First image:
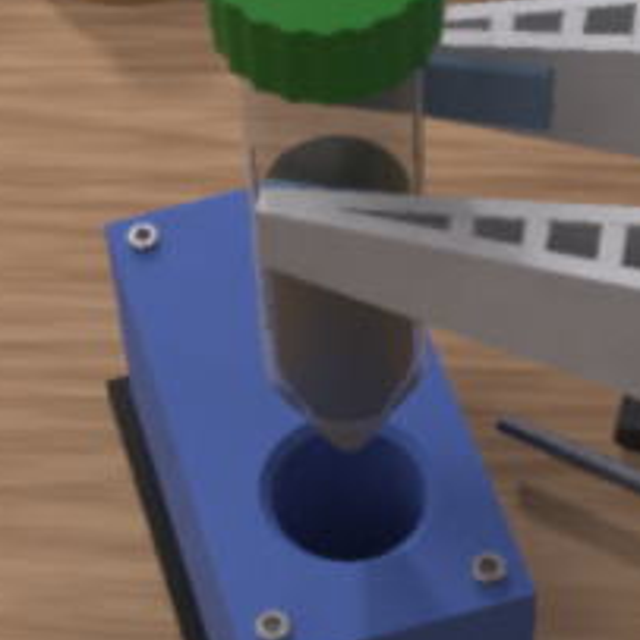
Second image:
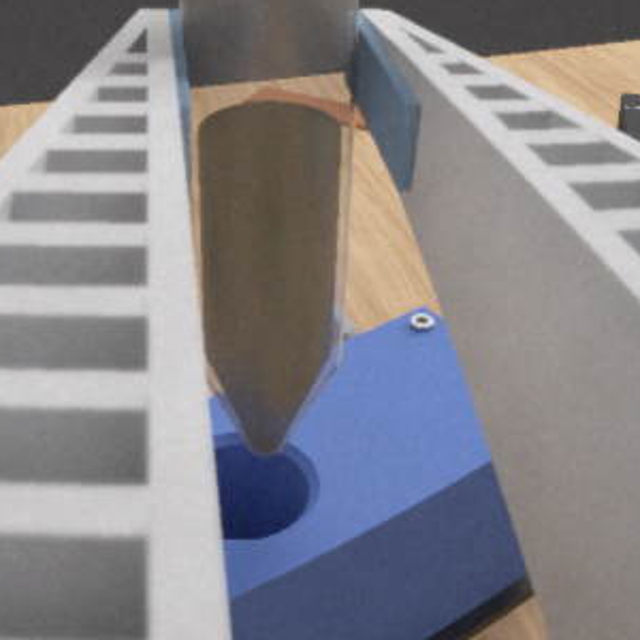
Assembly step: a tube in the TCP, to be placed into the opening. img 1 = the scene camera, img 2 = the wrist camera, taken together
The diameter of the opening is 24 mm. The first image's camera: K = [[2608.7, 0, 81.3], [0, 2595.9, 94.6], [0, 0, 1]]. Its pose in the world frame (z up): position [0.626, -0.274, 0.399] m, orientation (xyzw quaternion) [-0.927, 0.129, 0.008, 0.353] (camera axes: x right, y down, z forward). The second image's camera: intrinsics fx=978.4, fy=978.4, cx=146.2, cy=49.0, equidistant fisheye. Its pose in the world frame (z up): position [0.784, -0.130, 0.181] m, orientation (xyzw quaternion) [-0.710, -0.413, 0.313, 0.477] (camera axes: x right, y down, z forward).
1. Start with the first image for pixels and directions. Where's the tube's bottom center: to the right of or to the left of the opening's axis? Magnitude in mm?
Right, 0.7 mm
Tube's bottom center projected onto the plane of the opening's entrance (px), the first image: (350, 466)
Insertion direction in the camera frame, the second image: [0.05, 0.94, 0.35]
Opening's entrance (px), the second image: (241, 484)
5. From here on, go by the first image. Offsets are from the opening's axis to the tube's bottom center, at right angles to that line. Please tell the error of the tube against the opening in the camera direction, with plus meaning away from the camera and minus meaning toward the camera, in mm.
+4.0 mm
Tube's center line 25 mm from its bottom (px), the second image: (267, 329)
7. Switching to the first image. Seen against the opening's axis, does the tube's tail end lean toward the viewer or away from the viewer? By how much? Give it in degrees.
0 degrees
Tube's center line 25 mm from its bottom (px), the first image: (344, 339)
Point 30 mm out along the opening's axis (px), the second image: (241, 352)
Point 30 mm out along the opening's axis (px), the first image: (341, 377)
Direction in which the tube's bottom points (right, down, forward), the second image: [0.05, 0.94, 0.35]
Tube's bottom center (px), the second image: (265, 445)
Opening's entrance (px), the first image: (347, 488)
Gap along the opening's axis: 9.0 mm
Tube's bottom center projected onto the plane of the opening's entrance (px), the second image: (264, 481)
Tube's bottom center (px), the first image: (349, 434)
